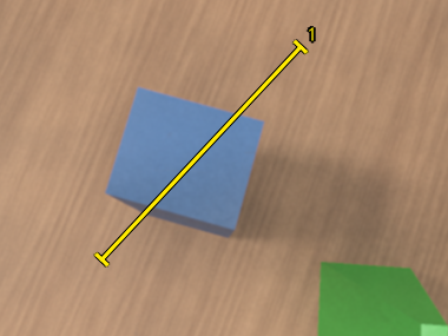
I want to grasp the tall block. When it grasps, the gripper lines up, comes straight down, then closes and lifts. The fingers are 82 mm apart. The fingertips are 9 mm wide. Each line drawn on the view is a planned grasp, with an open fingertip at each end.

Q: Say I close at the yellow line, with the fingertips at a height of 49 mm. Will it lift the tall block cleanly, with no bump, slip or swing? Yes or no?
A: Yes
